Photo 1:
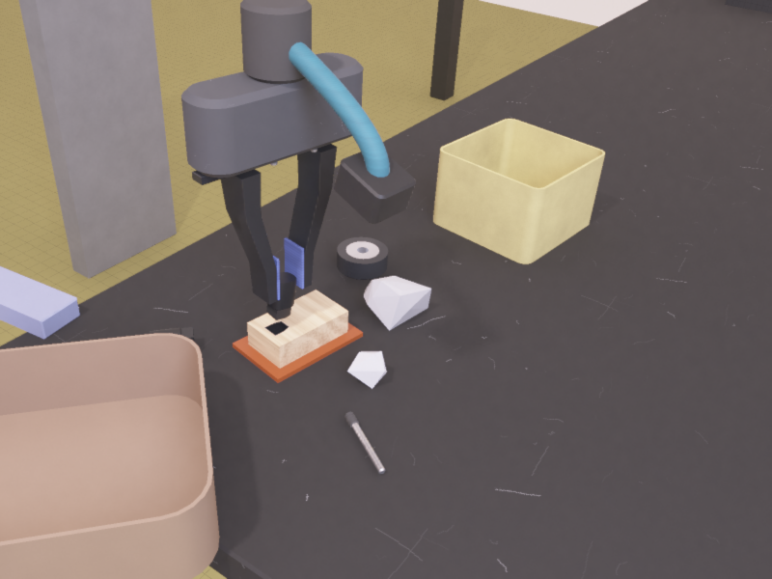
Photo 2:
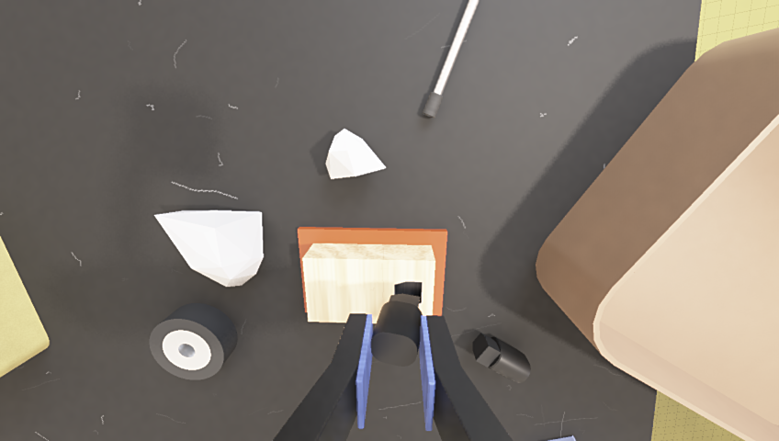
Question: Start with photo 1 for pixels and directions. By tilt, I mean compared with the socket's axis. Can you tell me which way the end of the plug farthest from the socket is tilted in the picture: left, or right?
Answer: Right
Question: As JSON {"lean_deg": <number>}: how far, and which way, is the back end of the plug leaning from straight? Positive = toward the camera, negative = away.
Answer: {"lean_deg": -5.1}
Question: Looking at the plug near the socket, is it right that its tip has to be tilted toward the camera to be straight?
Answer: No
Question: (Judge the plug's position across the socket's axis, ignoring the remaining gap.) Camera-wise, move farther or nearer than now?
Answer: Nearer
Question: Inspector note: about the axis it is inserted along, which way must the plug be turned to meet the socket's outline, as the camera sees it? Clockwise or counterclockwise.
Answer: counterclockwise
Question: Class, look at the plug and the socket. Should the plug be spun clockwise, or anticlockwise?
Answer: anticlockwise
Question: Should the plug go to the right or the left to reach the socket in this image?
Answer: The left
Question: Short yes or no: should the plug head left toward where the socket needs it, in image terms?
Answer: Yes
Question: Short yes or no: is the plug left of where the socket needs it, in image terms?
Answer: No
